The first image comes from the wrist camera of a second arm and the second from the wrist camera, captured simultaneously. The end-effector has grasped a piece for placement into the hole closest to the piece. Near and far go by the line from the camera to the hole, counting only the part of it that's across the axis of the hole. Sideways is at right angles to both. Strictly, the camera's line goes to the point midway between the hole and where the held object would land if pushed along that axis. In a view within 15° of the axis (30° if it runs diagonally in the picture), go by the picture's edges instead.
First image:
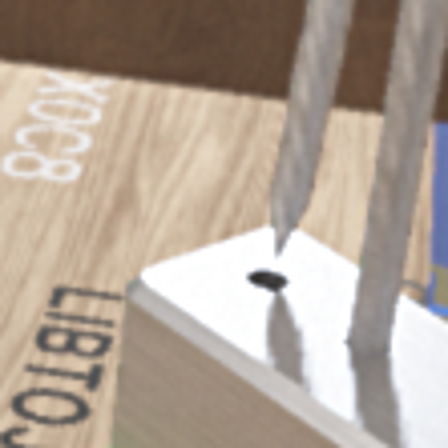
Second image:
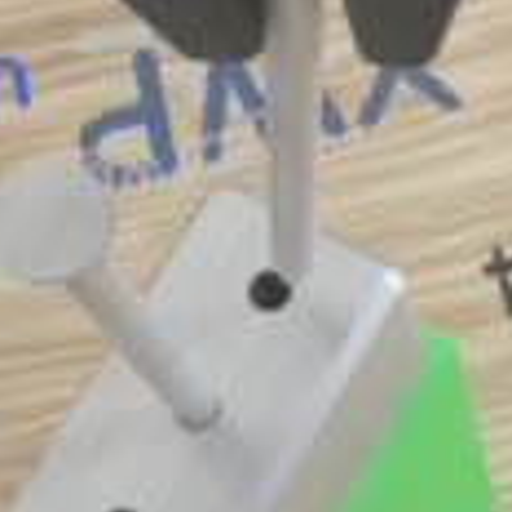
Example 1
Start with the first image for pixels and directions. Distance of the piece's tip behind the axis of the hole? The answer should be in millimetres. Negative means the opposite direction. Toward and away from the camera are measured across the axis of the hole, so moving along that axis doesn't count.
2.6
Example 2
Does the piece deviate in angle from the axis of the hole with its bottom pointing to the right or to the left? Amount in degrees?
left, 4°
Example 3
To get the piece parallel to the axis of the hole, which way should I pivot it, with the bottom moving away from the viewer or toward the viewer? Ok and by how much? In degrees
away, 11°
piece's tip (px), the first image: (277, 258)
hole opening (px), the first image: (267, 279)
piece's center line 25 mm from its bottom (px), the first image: (324, 36)
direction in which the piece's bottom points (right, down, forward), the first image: [-0.17, 0.93, 0.34]
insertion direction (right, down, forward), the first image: [-0.08, 0.86, 0.50]
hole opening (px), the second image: (270, 290)
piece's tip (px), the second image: (293, 285)
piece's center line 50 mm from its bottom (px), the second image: (292, 31)
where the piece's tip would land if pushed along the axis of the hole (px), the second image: (295, 290)
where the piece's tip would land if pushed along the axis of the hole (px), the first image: (275, 268)
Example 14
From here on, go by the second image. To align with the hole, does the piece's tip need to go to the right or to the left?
left
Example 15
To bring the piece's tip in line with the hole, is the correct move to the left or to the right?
left
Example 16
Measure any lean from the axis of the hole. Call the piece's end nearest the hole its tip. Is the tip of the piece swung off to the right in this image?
No.
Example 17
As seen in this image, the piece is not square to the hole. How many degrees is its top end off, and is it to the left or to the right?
10 degrees, to the right
